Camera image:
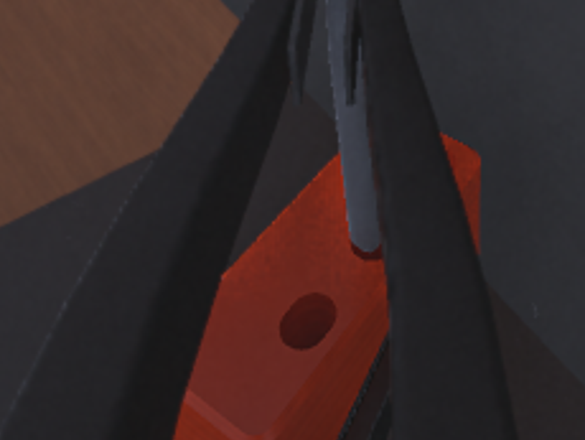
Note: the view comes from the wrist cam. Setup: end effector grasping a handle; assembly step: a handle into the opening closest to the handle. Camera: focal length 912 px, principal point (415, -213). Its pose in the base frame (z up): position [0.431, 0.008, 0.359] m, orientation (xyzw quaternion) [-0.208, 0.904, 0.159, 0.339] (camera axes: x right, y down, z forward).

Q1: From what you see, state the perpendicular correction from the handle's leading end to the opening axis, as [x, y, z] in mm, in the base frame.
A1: [2.6, -0.1, -3.7]
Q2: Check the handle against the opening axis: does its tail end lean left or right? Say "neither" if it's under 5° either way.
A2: neither
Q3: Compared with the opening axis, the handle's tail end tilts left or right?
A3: left
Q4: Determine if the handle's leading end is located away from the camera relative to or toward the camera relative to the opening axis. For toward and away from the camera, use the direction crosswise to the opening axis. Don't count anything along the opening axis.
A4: toward
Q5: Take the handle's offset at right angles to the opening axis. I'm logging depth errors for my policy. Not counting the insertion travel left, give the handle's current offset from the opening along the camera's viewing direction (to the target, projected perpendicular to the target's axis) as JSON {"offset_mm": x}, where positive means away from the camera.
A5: {"offset_mm": -4.4}
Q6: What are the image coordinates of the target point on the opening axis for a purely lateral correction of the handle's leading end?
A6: (375, 221)
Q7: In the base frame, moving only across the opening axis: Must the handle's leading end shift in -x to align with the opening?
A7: no
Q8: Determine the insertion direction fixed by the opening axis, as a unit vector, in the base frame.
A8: [-0.22, 0.96, -0.18]
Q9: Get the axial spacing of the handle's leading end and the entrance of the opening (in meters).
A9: 0.0045 m
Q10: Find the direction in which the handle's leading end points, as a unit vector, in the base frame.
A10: [-0.20, 0.95, -0.23]
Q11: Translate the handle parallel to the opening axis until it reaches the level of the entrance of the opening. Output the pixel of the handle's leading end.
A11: (371, 255)
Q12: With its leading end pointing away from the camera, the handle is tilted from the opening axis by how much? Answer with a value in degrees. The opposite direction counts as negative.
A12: 2
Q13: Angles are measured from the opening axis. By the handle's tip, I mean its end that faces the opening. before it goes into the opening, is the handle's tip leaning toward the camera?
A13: no
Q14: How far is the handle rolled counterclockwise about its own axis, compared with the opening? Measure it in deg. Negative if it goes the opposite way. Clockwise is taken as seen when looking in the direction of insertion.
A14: 4
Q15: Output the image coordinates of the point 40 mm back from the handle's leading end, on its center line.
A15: (357, 101)
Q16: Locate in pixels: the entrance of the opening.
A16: (376, 236)
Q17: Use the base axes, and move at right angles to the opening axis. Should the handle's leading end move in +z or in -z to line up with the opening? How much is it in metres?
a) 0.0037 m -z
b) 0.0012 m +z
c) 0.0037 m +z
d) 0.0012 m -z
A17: a
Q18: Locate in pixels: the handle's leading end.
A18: (371, 240)
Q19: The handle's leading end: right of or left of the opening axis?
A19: left
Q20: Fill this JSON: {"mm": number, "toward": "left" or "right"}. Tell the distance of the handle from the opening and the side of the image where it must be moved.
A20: {"mm": 1.1, "toward": "right"}
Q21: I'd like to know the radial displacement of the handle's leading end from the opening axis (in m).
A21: 0.0046 m
